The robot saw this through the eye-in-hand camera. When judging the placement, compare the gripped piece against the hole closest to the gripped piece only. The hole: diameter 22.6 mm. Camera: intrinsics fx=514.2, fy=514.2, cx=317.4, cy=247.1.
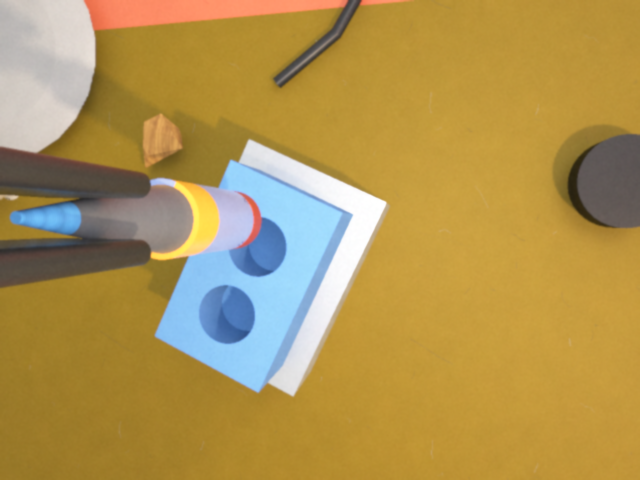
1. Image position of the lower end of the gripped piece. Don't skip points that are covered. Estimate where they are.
(234, 219)
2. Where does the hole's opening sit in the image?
(257, 246)
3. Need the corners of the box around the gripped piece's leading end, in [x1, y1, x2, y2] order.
[210, 194, 259, 245]
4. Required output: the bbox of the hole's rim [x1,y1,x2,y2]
[228, 216, 286, 276]
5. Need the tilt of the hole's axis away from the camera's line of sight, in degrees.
18°
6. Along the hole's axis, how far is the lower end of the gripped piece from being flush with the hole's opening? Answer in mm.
26.9 mm
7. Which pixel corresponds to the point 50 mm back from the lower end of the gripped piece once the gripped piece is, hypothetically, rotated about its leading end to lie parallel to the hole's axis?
(159, 219)
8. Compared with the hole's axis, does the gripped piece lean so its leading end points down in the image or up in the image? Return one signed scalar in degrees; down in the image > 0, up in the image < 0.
0
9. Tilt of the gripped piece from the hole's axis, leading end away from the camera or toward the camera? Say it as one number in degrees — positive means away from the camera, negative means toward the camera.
0
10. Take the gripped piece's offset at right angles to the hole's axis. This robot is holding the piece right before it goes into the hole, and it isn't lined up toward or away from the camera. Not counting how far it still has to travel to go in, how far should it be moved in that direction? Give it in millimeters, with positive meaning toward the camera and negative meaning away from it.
-1.7 mm
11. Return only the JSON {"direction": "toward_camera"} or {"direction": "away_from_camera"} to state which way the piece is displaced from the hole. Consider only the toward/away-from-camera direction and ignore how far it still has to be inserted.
{"direction": "toward_camera"}
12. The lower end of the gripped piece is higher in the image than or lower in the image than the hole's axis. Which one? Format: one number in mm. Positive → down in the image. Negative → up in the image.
-9.8
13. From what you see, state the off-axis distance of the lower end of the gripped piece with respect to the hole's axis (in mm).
10.0 mm
